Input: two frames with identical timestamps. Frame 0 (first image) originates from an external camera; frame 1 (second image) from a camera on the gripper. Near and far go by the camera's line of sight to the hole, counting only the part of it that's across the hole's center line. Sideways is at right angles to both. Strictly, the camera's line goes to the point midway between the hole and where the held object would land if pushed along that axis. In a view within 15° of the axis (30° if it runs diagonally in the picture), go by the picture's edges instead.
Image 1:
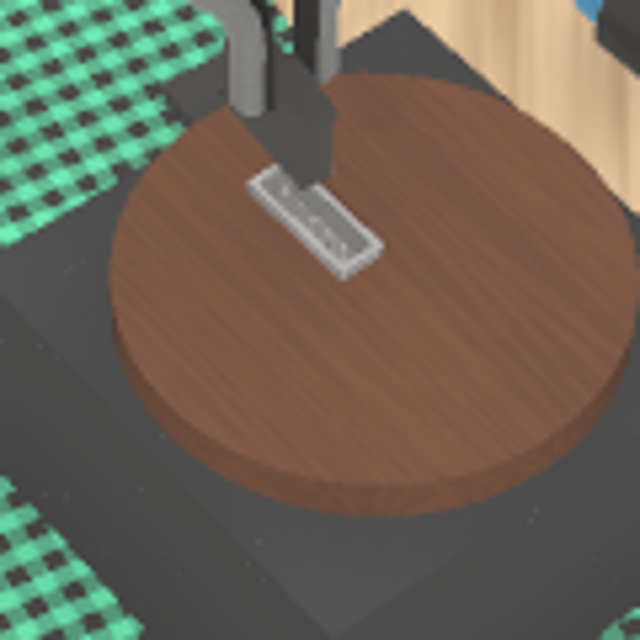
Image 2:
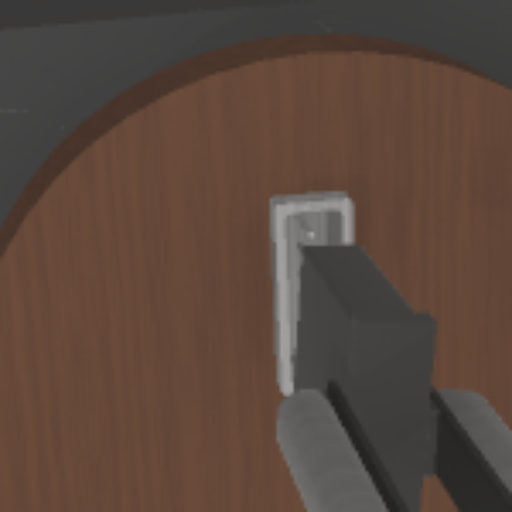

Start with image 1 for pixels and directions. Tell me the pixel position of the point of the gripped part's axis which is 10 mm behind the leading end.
(281, 106)
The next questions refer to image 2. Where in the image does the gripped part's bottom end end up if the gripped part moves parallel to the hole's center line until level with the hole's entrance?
(280, 266)
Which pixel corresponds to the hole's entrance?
(316, 299)
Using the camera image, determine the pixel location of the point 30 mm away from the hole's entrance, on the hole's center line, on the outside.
(403, 441)
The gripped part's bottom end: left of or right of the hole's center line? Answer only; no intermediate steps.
left
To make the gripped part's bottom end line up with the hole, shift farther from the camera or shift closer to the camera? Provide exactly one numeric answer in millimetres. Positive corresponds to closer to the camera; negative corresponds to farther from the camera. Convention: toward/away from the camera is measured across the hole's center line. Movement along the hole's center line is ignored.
-7
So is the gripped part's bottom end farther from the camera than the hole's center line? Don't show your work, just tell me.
no
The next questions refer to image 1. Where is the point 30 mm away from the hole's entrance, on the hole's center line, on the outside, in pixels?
(318, 108)
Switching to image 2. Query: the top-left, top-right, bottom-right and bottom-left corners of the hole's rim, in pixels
(284, 213), (342, 208), (347, 381), (291, 386)
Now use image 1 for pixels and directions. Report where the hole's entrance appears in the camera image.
(315, 213)
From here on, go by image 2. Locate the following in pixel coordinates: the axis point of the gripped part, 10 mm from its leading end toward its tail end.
(356, 394)
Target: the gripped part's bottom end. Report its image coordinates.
(325, 343)
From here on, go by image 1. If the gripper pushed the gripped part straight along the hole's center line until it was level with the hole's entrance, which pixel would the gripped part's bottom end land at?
(278, 208)
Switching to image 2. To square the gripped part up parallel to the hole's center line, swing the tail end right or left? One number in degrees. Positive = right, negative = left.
-1
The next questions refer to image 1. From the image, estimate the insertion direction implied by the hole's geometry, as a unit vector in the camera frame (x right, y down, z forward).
[0.06, 0.62, 0.78]
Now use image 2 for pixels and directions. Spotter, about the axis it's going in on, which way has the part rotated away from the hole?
Clockwise
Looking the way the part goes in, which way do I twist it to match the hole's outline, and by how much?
Counterclockwise, 5°
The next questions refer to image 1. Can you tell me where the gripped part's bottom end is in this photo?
(280, 142)
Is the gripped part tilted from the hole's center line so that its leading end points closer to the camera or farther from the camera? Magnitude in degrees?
1 degree closer
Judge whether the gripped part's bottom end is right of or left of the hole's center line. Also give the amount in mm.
7 mm left
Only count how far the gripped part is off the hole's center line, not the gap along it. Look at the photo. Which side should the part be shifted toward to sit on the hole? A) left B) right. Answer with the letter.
B
